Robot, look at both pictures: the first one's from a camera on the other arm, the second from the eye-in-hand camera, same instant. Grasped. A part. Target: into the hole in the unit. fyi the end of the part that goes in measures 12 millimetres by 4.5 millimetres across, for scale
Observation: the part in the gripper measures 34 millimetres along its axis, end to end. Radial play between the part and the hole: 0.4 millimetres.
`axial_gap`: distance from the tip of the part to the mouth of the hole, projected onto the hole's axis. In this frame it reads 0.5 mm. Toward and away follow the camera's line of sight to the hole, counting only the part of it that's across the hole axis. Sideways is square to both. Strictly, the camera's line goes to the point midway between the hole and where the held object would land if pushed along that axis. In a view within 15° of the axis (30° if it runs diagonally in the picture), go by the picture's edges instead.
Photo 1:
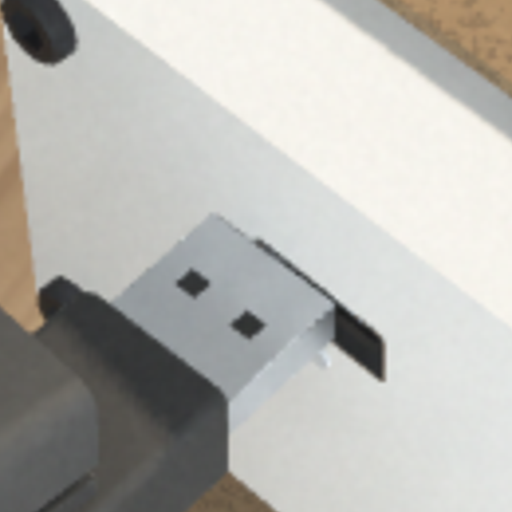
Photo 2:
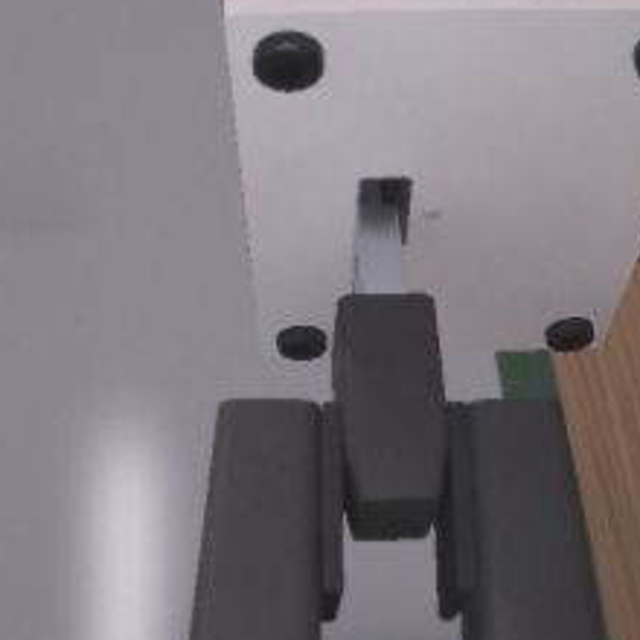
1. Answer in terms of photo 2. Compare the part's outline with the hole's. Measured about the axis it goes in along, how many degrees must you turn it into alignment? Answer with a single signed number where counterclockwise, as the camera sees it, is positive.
+3 degrees
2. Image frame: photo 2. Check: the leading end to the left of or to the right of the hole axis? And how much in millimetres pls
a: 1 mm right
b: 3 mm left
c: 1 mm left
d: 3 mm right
c
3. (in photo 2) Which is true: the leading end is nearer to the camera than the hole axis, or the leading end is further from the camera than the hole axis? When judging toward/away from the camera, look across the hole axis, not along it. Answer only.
further
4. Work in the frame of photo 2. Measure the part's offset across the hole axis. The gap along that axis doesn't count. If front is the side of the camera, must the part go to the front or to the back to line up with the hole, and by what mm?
To the front, 4 mm.
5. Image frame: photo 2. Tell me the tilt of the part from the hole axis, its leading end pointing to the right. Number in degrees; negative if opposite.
-1
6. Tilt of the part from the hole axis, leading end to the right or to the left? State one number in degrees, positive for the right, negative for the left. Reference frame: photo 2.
-1
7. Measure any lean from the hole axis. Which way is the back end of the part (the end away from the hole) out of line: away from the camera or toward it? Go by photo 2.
Toward it
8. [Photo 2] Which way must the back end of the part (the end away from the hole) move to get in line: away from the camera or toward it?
Away from the camera
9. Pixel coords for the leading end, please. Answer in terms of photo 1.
[275, 273]
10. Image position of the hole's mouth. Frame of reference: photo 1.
[319, 309]
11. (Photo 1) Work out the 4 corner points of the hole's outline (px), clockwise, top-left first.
[256, 237], [383, 337], [383, 381], [258, 281]
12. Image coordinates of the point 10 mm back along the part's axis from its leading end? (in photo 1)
[179, 359]
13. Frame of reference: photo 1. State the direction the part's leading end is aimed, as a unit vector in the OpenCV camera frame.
[0.67, -0.59, 0.45]
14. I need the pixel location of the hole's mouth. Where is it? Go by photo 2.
[383, 213]
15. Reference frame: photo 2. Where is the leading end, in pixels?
[372, 237]
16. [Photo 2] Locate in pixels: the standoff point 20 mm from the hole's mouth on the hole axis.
[393, 377]
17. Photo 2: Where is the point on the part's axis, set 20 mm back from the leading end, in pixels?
[385, 394]
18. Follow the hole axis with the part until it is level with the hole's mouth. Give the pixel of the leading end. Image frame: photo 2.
[372, 233]
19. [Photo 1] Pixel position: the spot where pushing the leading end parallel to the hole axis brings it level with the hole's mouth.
[280, 269]
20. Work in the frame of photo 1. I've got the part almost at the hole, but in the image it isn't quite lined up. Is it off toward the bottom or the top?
top
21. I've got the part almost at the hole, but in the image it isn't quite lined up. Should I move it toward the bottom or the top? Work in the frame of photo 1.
bottom
